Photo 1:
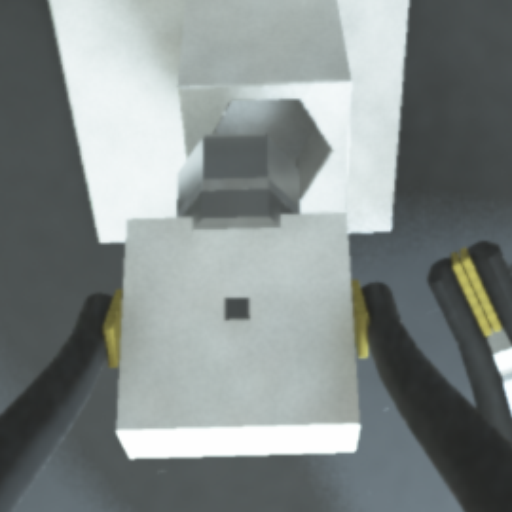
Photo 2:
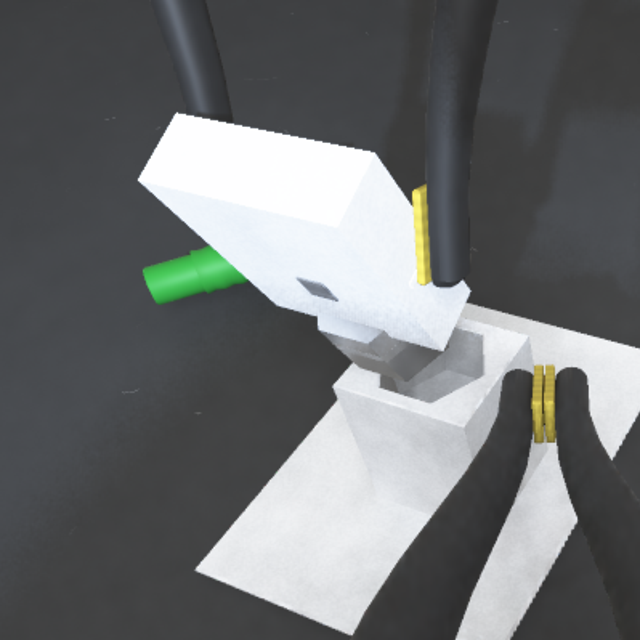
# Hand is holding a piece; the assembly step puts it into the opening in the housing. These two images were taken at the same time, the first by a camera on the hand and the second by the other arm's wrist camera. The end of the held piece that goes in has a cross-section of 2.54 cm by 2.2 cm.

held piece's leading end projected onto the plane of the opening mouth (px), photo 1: [238, 152]
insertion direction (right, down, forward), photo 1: [-0.04, -0.72, 0.69]
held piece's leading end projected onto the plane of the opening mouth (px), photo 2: [409, 352]
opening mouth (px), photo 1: [267, 152]
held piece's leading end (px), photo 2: [404, 335]
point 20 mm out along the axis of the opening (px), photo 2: [412, 292]
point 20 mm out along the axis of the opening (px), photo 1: [269, 206]
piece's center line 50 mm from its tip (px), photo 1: [239, 385]
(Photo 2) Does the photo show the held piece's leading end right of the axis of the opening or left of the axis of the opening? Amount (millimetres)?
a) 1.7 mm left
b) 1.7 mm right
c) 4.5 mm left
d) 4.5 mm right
c
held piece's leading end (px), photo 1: [238, 166]
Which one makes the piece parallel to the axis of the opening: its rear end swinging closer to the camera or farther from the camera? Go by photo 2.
farther
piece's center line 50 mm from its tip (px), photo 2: [288, 206]
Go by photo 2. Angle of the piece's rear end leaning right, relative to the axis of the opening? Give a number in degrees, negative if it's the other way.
-15
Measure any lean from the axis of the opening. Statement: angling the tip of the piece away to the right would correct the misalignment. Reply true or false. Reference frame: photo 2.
false
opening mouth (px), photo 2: [431, 359]
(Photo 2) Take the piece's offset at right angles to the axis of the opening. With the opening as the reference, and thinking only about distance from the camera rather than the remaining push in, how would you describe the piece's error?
Further from the camera than the target
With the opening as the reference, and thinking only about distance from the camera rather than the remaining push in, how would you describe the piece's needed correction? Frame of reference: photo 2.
Closer to the camera
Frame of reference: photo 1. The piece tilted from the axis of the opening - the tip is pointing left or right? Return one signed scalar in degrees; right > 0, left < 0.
0
